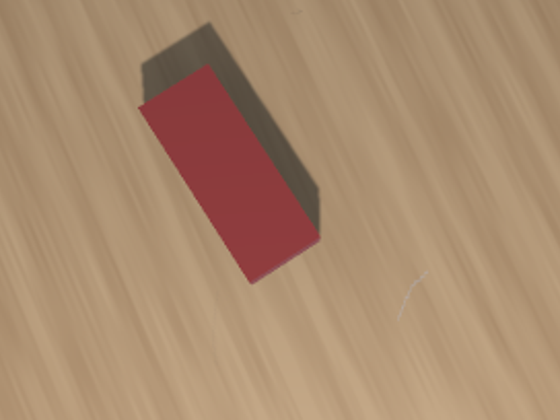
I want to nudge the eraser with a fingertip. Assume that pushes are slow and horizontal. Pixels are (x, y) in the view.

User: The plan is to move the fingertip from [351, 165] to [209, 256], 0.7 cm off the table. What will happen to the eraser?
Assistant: It slides, and turns clockwise by about 55° (seen from above).
